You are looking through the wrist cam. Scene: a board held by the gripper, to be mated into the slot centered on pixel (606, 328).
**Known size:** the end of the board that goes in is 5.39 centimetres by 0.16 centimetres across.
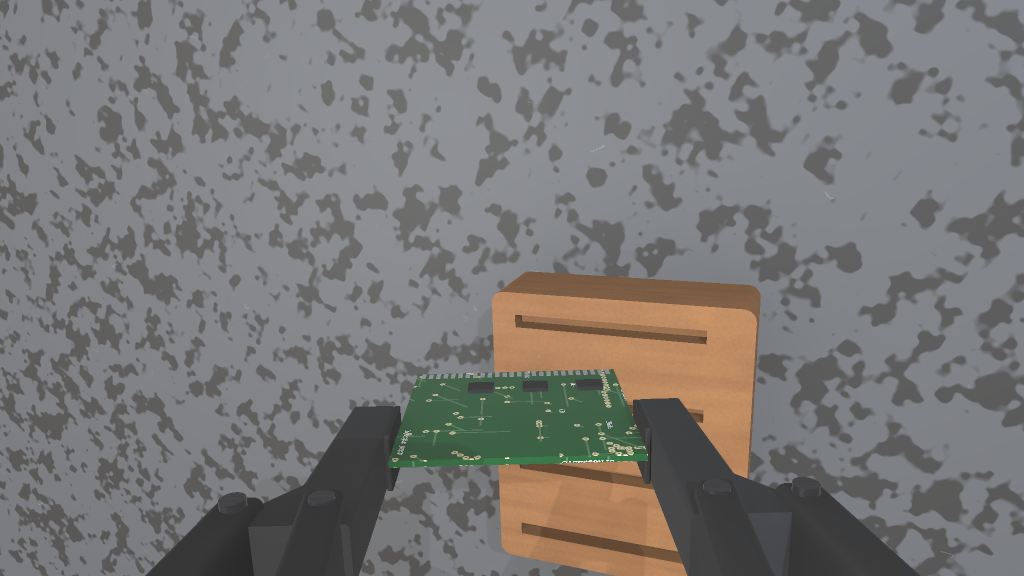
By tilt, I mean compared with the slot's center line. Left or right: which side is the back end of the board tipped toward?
Right

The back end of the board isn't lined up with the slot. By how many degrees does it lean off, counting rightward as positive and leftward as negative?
+21°

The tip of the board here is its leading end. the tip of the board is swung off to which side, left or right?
left

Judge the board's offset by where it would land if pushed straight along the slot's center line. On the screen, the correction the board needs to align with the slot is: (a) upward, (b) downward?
(a) upward

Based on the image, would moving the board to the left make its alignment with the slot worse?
Yes

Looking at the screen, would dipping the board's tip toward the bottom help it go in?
No

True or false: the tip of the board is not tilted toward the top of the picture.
True
